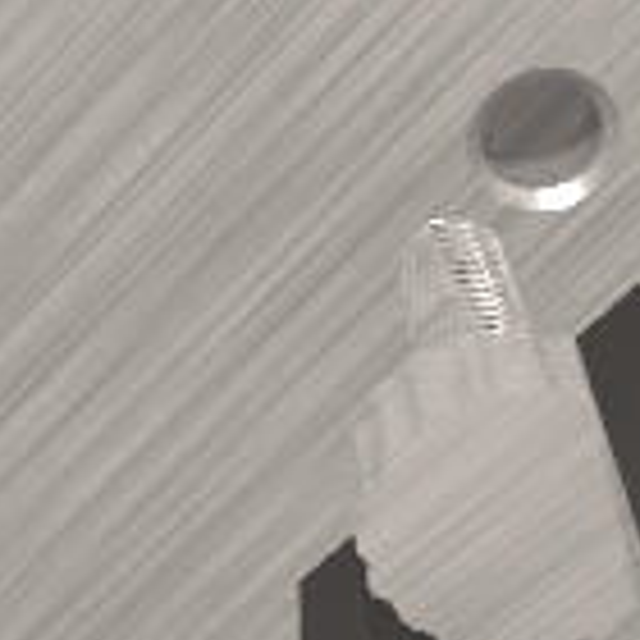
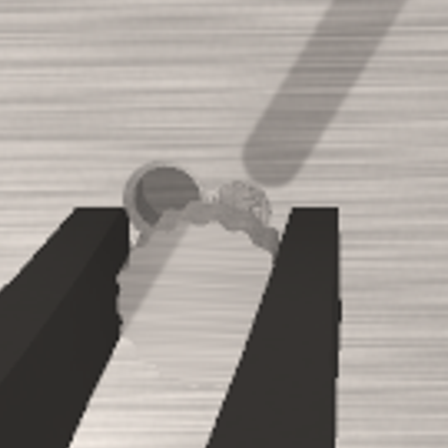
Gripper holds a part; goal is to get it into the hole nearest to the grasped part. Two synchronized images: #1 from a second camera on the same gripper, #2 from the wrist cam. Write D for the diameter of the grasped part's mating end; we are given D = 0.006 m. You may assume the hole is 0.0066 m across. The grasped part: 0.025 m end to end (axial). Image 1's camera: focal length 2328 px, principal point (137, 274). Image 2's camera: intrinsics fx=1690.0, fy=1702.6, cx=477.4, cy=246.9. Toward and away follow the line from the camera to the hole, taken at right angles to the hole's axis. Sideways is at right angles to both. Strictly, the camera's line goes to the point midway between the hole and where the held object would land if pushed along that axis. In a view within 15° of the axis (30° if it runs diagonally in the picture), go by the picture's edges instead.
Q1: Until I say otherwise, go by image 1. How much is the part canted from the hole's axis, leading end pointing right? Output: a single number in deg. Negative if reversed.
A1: +1.4

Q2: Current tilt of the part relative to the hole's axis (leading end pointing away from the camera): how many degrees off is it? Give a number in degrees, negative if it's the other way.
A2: -0.7

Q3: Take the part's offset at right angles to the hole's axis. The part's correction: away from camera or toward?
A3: Toward the camera.

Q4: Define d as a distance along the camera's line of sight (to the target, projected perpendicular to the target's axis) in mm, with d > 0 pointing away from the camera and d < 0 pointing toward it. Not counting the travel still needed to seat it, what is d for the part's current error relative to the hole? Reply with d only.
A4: 4

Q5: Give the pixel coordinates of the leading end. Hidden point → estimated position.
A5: (450, 263)

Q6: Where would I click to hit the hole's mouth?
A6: (544, 140)

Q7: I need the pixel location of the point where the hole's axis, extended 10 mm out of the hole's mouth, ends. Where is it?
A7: (579, 220)

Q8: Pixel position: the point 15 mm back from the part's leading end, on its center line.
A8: (488, 408)

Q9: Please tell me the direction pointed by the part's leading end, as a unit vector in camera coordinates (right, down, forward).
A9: [0.00, -0.46, 0.89]

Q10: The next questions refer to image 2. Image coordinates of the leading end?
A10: (241, 210)

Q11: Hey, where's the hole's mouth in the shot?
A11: (165, 201)

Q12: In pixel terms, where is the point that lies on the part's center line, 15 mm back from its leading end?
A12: (220, 263)

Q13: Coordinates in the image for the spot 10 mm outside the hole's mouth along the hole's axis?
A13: (145, 234)

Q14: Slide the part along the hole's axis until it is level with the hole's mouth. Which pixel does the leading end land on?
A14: (245, 200)

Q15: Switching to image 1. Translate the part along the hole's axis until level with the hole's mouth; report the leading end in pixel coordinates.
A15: (443, 240)

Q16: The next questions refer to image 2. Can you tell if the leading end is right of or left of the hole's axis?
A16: right

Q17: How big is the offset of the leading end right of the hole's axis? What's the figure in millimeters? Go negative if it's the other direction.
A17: +7
